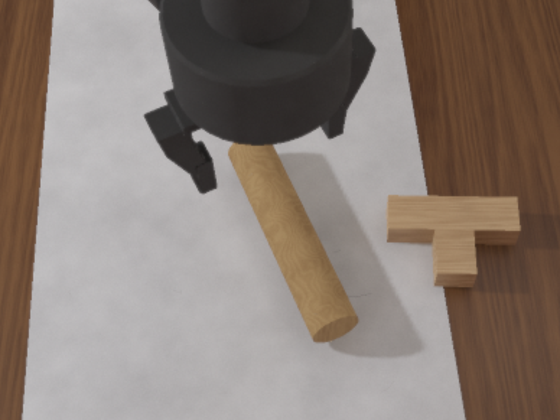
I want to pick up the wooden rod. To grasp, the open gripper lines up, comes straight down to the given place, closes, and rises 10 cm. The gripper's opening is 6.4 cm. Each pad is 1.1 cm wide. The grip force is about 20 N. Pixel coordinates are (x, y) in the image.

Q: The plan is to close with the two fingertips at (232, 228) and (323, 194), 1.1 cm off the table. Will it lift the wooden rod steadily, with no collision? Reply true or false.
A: true
